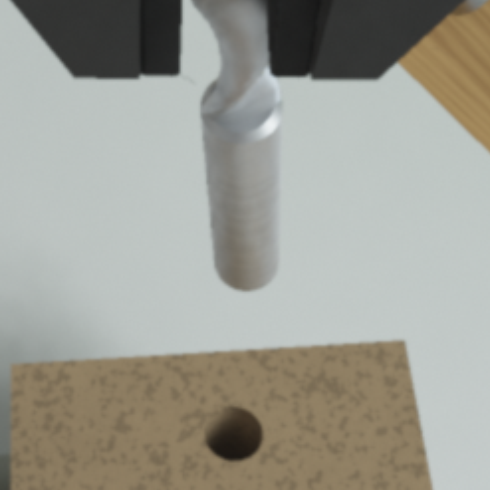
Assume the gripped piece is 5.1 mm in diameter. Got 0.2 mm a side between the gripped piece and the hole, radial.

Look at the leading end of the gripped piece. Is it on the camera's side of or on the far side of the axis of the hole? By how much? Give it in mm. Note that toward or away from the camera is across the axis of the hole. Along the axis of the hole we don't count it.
Far side, 2.3 mm
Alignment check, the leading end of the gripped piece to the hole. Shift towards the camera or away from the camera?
Towards
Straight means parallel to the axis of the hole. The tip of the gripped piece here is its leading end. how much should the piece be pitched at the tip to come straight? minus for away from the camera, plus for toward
+9°
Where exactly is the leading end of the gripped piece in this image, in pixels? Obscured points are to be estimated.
(246, 263)
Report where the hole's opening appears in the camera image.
(233, 433)
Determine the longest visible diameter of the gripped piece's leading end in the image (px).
52 px
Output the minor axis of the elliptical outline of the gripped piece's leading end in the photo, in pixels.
48 px
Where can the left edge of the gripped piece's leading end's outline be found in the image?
(220, 261)
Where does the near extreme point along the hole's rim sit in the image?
(231, 461)
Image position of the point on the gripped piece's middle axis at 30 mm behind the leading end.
(240, 73)
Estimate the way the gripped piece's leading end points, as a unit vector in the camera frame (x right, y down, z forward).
[0.08, 0.43, 0.90]
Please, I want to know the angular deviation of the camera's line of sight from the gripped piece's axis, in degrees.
22 degrees
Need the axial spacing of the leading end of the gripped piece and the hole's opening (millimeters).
27.2 mm
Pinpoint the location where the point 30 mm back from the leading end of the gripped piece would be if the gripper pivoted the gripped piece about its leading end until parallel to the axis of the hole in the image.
(269, 9)
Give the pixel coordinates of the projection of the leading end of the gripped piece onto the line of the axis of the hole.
(247, 289)
